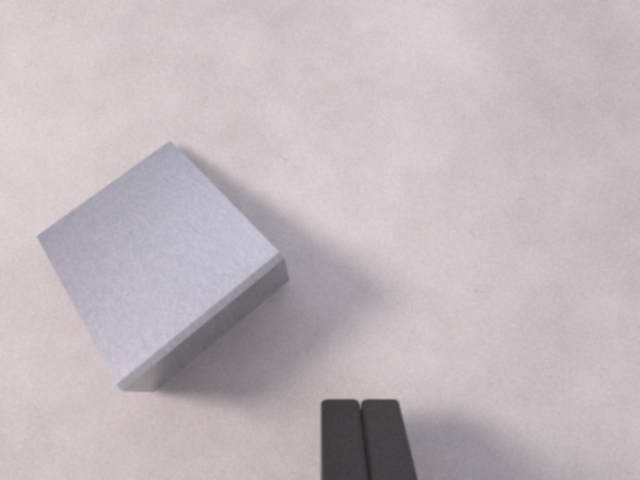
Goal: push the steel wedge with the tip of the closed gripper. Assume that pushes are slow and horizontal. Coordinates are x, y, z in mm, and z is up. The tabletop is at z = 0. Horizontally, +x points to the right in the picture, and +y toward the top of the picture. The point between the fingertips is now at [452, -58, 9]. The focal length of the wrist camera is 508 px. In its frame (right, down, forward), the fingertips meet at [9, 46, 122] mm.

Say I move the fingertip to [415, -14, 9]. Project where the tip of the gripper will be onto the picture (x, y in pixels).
[218, 254]

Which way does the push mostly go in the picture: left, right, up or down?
up

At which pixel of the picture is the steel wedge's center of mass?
[171, 271]

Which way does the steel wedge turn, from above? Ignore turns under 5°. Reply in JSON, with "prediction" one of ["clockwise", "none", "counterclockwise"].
{"prediction": "counterclockwise"}
